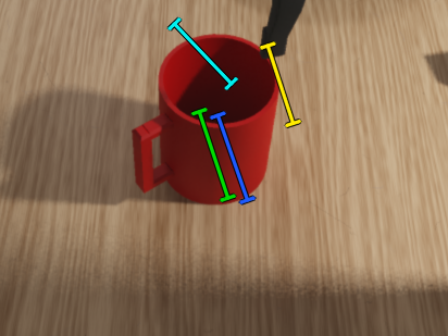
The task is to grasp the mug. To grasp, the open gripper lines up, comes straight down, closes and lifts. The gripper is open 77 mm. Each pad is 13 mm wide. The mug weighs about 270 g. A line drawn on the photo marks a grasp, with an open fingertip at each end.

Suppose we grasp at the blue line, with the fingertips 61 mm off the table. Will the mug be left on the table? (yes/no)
no
